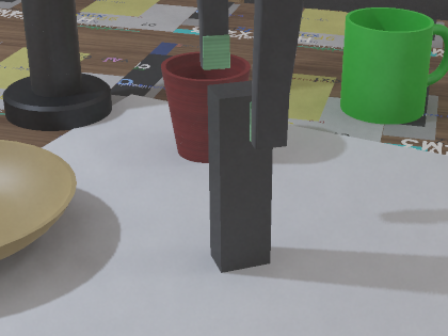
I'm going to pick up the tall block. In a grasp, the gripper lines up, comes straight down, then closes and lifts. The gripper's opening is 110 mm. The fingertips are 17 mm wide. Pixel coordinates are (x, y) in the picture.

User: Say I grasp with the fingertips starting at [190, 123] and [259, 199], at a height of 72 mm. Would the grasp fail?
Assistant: No.
